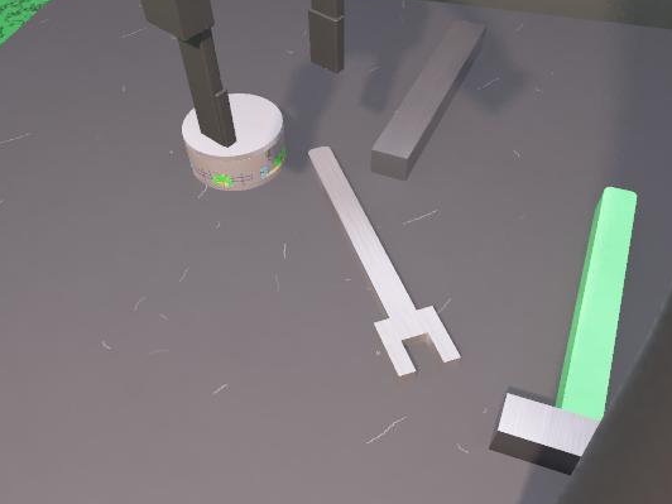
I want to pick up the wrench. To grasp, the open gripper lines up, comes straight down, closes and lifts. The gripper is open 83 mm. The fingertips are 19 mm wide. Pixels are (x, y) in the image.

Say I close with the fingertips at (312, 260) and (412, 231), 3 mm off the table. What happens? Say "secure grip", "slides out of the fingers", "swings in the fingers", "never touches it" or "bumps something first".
secure grip
